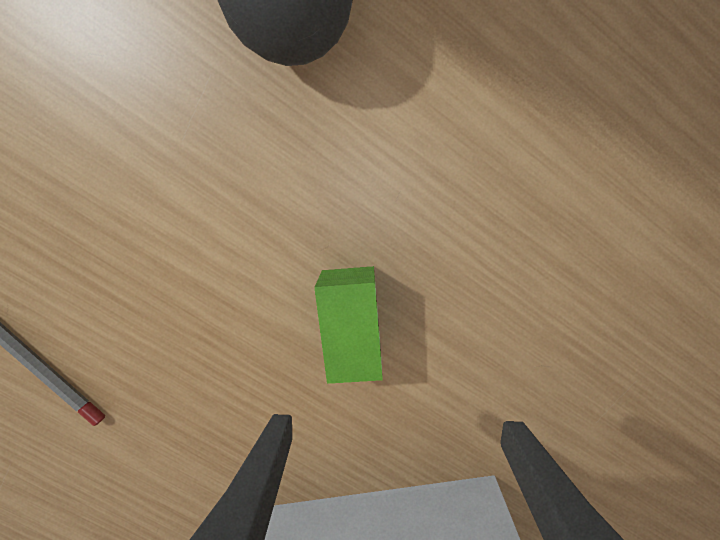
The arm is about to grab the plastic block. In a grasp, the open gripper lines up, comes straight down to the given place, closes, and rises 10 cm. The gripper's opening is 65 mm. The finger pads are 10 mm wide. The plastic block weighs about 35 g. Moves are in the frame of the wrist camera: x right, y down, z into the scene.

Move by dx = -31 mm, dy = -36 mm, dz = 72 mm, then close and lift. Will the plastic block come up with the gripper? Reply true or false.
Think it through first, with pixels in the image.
Open fingertips: [257, 294] and [385, 297]
Their height above the table: 11 mm
Way in: clear.
The fingers overlap it by 17 mm from their tips.
Width at the pads: 30 mm
Once gripped, the pads press on it about 15° from head-on.
Weight: about 35 g
Center of mass: [351, 323], 13 mm horizontally from the middle of where it's gripped
The pads can hold that.
Answer: true

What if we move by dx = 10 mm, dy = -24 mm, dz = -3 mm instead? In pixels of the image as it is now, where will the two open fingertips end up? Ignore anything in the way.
[323, 351] and [539, 357]

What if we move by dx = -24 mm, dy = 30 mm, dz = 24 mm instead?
[239, 479] and [411, 485]
